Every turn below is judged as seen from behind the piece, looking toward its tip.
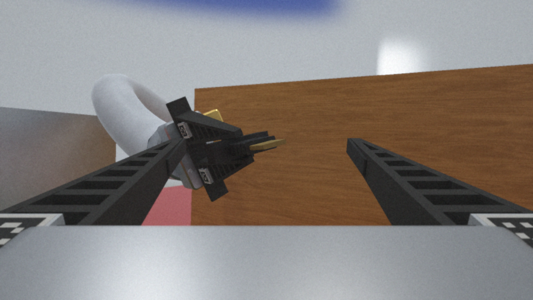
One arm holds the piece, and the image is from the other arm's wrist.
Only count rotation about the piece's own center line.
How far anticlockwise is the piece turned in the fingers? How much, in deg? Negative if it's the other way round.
13

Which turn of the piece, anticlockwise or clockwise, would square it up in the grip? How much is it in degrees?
13° clockwise
